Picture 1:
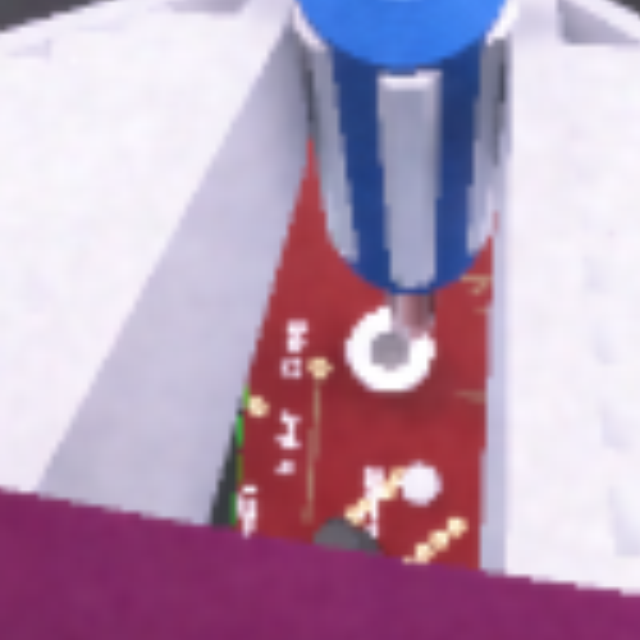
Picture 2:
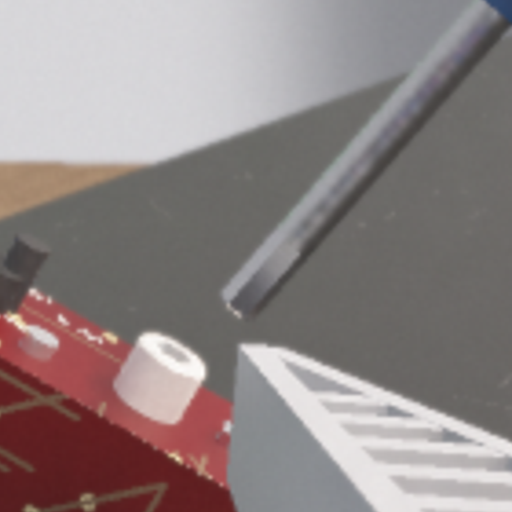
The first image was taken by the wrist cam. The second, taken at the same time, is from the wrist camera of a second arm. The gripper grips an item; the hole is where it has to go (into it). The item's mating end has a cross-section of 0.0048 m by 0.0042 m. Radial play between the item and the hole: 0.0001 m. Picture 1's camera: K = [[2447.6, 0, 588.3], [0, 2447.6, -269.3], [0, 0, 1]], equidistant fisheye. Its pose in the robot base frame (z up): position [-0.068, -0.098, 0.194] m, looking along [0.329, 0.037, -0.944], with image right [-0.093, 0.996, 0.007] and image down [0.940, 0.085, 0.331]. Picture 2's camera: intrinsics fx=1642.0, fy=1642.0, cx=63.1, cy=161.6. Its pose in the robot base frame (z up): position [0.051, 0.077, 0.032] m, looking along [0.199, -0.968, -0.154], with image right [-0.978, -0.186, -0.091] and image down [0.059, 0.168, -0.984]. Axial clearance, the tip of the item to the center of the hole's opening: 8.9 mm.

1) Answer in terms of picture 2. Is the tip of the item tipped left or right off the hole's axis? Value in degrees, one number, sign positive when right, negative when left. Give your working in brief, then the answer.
Tip at [235, 308]
30 mm back along its center line: [412, 104]
If it were straight, that would be at [371, 77]
The difference has a component of 49.7 px right
At about 9.37 px/mm, that's 49.7 / 9.37 = 5.3 mm
Its rear end leans asin(5.3 / 30) = 10° that way, so its tip points left
Final answer: -10
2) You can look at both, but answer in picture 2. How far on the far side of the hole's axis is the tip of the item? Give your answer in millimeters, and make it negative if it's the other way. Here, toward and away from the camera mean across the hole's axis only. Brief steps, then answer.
Tip at [235, 308], hole at [174, 353]
Gap along the axis ≈ 8.9 mm
Pushed straight in, it lands at [197, 373]
Its miss has a component of 5.7 px toward the camera
Scale that way ≈ 2.67 px/mm
Offset = 5.7 / 2.67 = 2.1 mm
Final answer: -2.1
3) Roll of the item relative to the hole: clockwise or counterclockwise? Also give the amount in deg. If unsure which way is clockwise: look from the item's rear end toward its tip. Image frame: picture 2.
Can't tell exactly from this view: probably between 13° clockwise and 20° counterclockwise. I'd look again from closer, or from another side.
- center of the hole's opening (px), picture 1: [390, 351]
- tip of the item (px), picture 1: [413, 321]
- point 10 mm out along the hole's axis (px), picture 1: [387, 351]
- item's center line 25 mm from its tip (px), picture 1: [411, 271]
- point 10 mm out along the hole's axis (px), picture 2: [216, 280]
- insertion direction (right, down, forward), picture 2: [-0.46, 0.85, 0.24]
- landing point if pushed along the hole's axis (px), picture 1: [414, 321]
